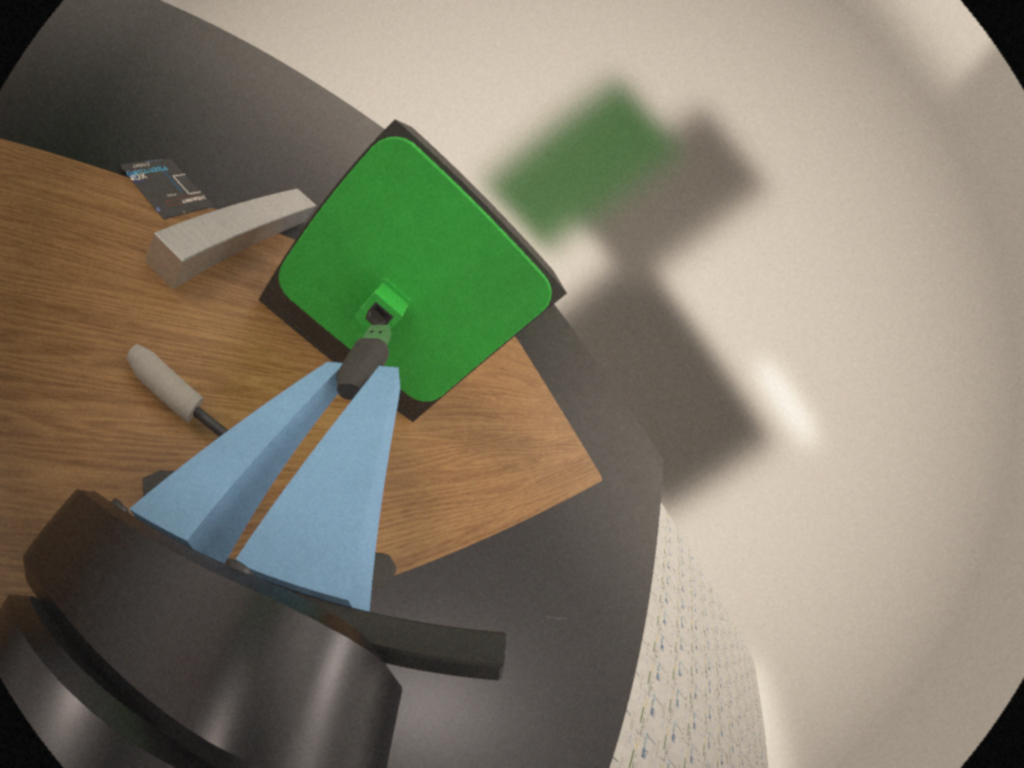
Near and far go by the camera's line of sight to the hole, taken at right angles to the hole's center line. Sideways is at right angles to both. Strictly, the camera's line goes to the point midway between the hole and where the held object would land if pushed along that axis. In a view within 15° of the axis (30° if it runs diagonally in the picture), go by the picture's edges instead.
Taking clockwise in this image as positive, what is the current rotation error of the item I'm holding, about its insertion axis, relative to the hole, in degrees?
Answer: -45°
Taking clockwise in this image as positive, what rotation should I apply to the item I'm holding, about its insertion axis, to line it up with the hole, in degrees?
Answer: +45°
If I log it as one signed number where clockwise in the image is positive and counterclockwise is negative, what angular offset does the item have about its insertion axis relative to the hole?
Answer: -45°
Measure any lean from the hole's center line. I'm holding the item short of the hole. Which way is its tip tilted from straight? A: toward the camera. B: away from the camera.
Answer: A
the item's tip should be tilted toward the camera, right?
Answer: no
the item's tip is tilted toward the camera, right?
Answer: yes
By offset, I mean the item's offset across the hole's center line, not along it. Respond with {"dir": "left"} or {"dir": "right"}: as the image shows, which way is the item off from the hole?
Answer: {"dir": "right"}
